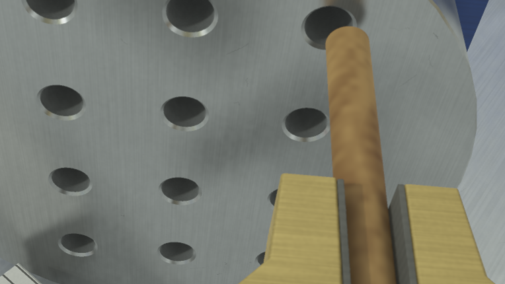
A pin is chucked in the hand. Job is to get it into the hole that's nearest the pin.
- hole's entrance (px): (328, 28)
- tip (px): (347, 43)
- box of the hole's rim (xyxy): [304, 8, 353, 47]
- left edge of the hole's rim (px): (304, 31)
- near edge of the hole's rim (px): (327, 8)
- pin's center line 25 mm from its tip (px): (354, 133)
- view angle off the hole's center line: 38.8°
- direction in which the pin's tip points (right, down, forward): [0.04, -0.77, 0.63]
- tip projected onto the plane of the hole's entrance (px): (346, 29)
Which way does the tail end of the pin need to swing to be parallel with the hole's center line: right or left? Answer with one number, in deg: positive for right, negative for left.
0.0
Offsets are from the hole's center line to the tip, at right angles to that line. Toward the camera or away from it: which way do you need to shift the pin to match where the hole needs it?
Toward
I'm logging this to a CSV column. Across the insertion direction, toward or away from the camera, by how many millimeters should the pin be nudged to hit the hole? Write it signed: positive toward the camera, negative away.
0.6
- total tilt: 0.0°
